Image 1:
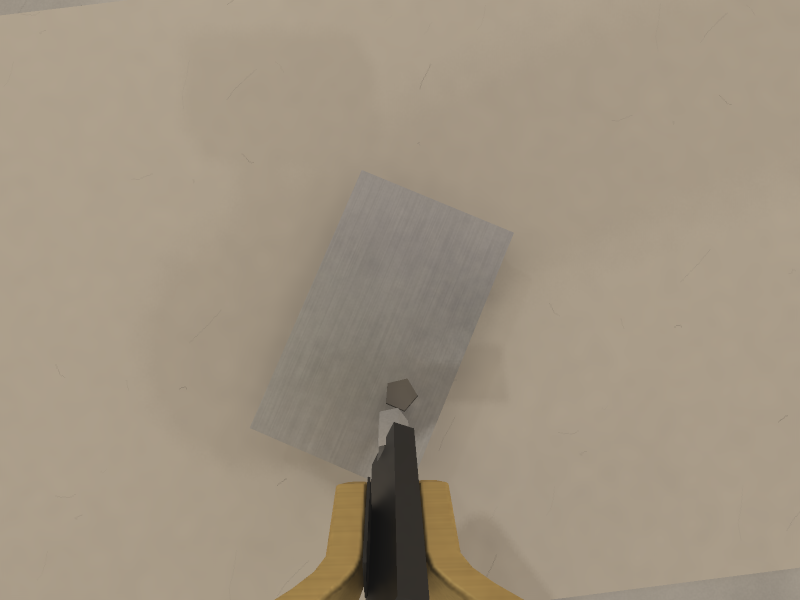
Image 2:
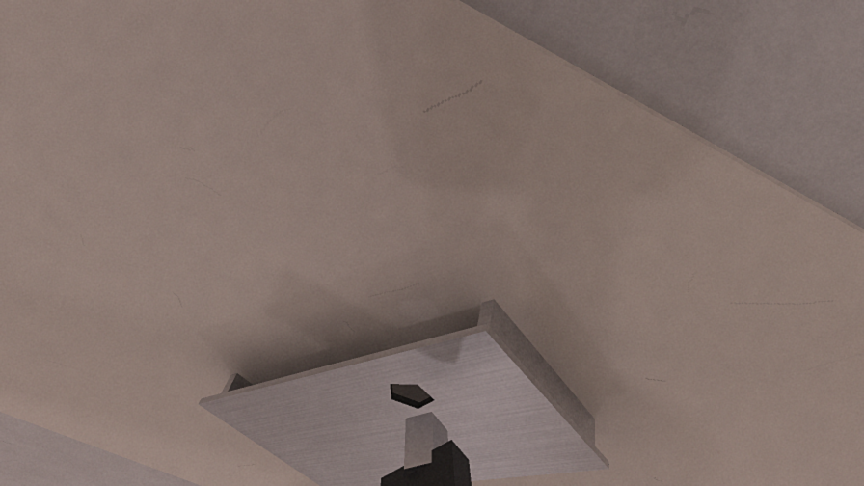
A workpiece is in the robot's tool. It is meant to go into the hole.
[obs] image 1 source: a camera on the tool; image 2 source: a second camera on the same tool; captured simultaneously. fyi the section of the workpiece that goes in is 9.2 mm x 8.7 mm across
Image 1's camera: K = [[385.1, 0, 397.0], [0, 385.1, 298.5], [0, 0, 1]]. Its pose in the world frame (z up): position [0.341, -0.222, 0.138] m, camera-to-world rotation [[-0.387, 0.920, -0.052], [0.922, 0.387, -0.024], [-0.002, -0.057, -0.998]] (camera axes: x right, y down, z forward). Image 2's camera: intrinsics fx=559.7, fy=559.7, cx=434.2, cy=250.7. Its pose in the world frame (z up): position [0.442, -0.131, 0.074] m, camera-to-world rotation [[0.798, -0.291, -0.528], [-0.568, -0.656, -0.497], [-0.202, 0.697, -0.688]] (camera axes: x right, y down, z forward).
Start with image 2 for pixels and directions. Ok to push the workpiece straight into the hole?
Not yet. Tilt the workpiece's rear end 8.7 degrees left and 24.6 degrees away from the camera, pivoting on its tip. Move the workpiece 0.005 m left and 0.004 m away from the camera. Then guide it straight in.
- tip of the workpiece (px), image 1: (392, 419)
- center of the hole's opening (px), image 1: (400, 394)
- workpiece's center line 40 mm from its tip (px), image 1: (394, 550)
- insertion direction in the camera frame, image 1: [0.00, 0.06, 1.00]
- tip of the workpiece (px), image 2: (424, 428)
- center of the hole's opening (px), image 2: (410, 395)
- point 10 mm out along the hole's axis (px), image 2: (399, 436)
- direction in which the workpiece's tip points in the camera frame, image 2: [-0.02, -0.39, 0.92]
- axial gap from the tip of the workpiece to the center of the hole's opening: 0.009 m
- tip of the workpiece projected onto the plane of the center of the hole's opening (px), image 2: (433, 391)
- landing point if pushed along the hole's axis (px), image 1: (392, 412)
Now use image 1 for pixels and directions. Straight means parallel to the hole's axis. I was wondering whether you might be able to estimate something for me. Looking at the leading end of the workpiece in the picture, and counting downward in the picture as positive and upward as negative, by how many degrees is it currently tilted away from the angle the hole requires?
-26.0°
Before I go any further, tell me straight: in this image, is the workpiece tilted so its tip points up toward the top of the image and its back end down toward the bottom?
Yes
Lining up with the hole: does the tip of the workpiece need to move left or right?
right
